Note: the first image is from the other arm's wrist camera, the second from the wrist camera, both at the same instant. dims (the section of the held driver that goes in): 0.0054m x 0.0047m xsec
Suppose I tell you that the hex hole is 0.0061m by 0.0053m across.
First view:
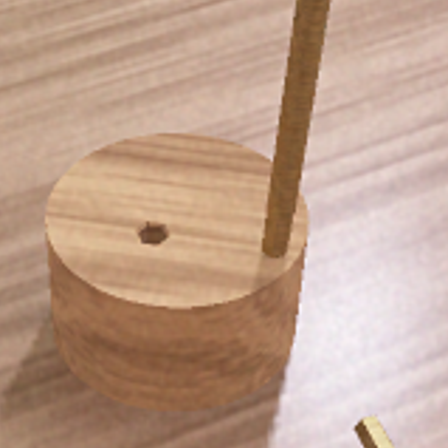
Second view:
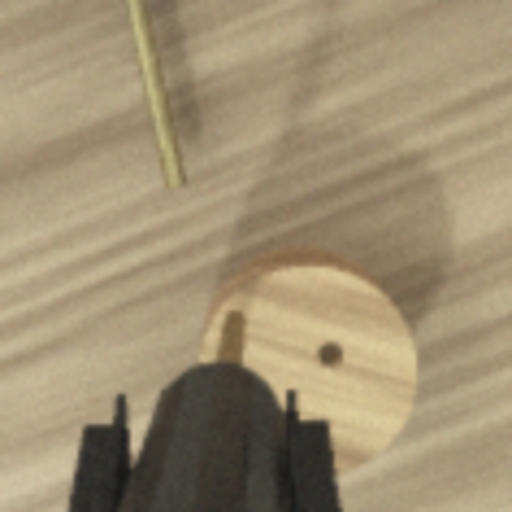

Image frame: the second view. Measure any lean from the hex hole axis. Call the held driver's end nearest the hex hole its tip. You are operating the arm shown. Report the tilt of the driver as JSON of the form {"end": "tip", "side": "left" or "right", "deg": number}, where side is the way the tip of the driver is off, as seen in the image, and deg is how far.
{"end": "tip", "side": "right", "deg": 2}
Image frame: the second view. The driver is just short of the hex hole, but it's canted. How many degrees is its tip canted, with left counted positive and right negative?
-2°
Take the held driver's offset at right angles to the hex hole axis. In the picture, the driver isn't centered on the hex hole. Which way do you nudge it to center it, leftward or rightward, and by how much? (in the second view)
Rightward, 22.4 mm
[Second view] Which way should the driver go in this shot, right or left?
It should go right.
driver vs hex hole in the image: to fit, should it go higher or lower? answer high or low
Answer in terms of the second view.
low
